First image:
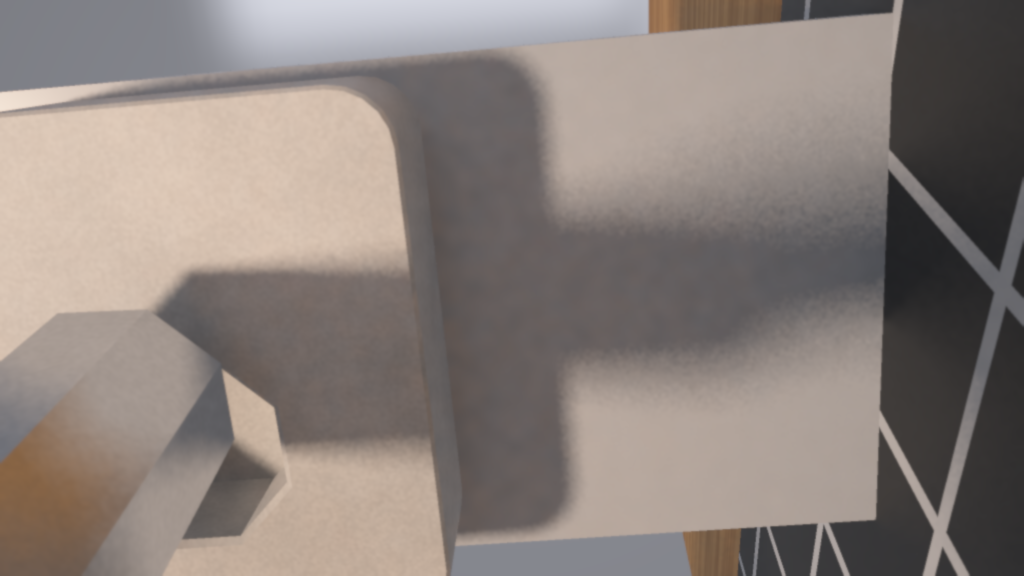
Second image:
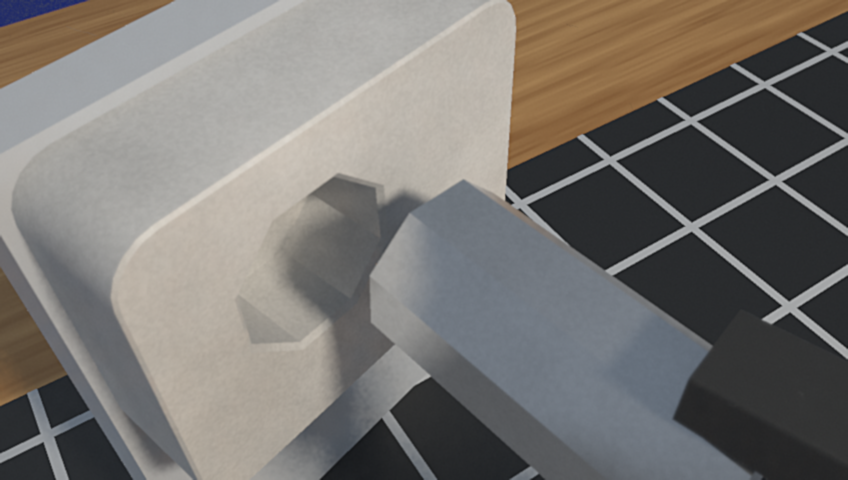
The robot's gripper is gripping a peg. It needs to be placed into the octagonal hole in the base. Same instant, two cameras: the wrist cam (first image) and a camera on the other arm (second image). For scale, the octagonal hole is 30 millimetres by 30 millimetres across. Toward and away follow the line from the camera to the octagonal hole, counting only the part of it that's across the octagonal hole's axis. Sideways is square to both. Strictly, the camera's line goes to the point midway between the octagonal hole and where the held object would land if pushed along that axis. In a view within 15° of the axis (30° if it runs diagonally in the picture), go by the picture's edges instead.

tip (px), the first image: [124, 406]
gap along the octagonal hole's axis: 13 mm
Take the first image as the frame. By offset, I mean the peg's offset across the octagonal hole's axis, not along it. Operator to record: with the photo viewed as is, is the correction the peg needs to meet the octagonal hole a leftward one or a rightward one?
Rightward
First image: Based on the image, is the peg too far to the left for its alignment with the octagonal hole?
Yes
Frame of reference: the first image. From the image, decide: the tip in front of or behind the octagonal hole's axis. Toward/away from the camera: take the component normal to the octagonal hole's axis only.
in front
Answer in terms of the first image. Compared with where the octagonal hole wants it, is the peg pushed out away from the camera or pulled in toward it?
Pulled in
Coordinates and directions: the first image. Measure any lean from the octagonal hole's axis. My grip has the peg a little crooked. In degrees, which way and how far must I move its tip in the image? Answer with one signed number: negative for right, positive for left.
-5.2°
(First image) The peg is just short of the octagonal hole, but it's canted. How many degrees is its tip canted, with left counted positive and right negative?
+5.2°
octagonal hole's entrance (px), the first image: [180, 455]
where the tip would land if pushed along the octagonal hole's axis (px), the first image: [163, 370]
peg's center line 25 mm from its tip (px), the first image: [30, 523]
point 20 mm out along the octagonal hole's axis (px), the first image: [120, 527]
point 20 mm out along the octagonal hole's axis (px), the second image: [411, 331]
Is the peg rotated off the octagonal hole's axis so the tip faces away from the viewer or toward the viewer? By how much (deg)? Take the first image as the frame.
toward, 2.3°
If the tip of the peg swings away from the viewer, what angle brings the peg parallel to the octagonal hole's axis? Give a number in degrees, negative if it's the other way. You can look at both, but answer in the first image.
+2.3
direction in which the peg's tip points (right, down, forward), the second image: [-0.69, -0.54, 0.49]
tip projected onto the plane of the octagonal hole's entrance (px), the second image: [377, 221]
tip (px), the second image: [433, 256]
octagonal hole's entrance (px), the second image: [319, 266]
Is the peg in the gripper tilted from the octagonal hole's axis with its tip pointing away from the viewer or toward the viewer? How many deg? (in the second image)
away, 1.4°
